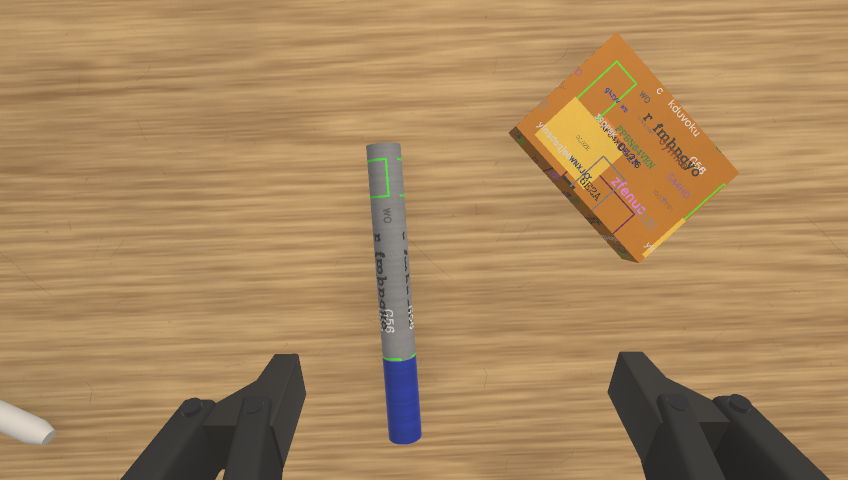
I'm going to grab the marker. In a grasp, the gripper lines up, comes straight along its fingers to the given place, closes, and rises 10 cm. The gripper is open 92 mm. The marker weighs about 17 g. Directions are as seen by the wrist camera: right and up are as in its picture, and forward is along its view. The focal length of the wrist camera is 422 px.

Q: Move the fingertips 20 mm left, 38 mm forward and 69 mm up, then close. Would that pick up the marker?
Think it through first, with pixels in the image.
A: Open fingertips: (278, 165) and (516, 164)
Their height above the table: 42 mm
Way in: clear.
Between the pads: nothing. They close 24 mm short of it.
Answer: No.

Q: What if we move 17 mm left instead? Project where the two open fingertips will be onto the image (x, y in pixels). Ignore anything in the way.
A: (245, 375) and (556, 373)

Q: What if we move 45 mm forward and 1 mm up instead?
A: (334, 337) and (562, 336)

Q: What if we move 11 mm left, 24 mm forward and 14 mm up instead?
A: (290, 314) and (550, 313)

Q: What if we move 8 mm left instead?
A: (276, 376) and (586, 373)
